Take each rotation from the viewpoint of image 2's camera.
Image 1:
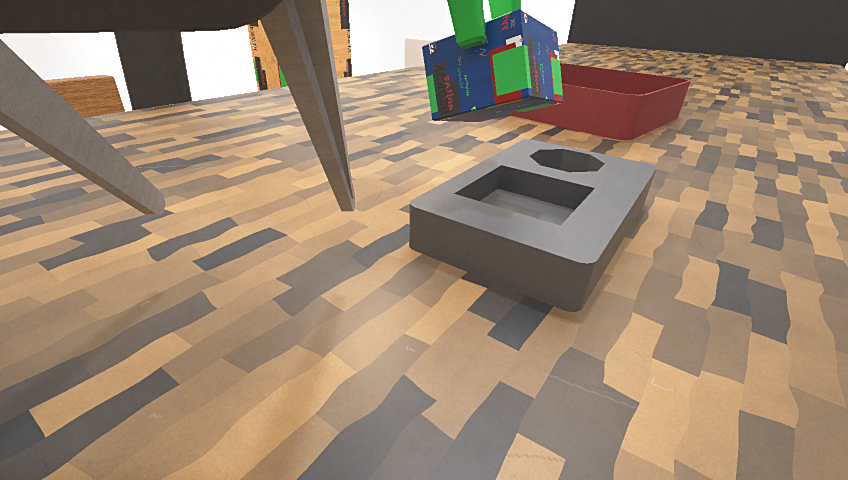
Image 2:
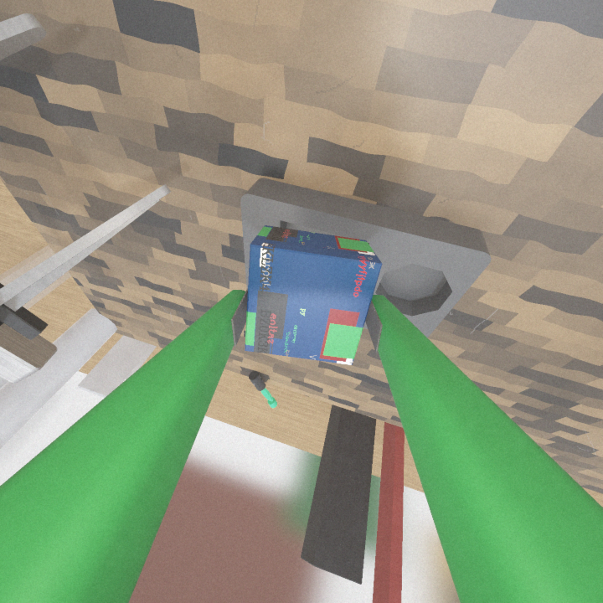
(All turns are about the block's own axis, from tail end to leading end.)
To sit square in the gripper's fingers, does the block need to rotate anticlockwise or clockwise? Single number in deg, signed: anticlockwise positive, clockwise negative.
7

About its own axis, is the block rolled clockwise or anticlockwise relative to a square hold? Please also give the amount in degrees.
7° clockwise
